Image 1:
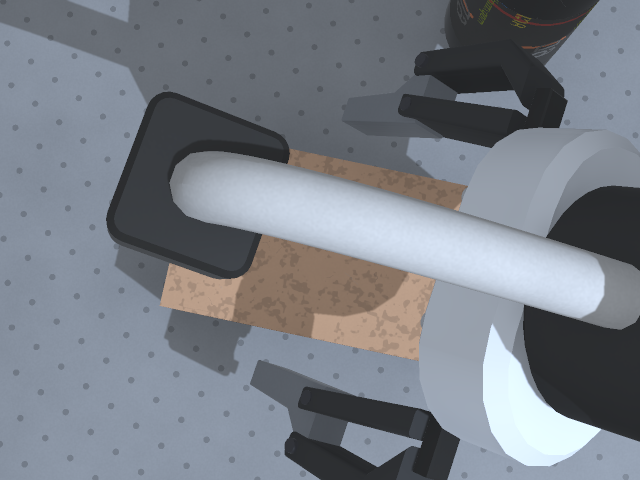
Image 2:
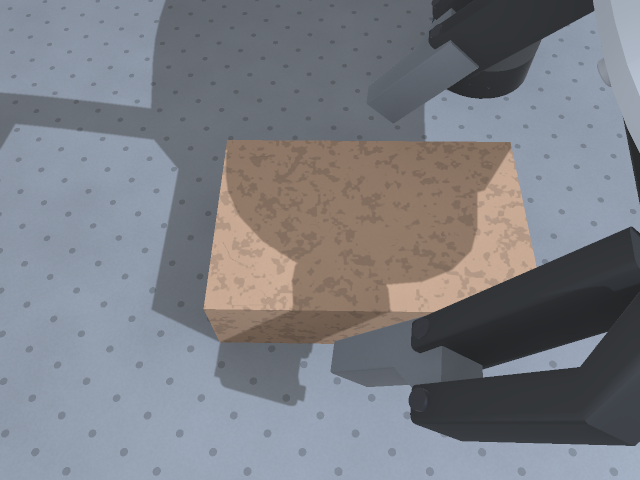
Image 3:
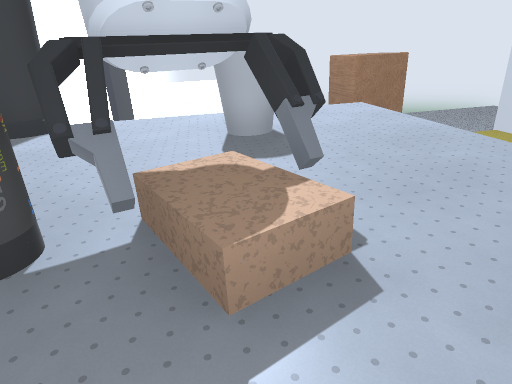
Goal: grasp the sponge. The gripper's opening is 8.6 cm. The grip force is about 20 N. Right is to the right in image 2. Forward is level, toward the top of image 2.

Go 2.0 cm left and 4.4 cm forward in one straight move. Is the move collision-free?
No
